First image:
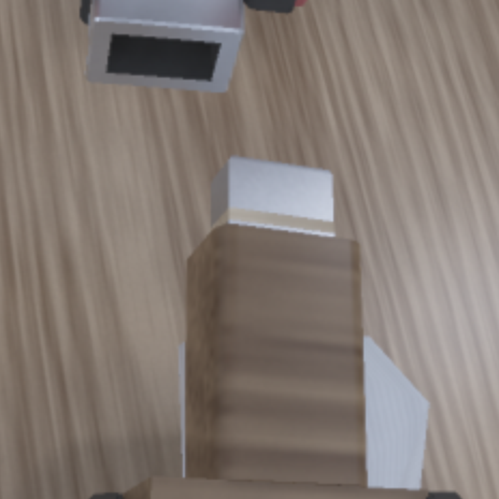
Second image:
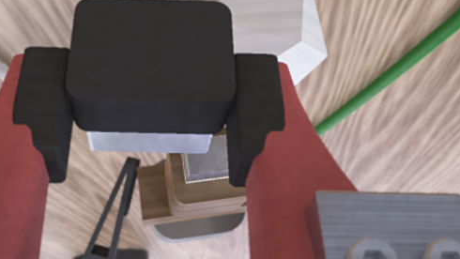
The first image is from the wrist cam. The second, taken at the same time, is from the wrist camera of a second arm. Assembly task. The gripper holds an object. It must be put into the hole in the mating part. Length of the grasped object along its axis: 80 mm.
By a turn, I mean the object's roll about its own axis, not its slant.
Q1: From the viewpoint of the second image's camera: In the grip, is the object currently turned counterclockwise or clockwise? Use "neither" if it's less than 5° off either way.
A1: Counterclockwise

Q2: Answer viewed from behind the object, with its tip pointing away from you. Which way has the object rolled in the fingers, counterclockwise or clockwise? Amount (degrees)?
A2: Clockwise, 21.0°

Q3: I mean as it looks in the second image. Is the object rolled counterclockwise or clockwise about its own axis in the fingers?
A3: Counterclockwise
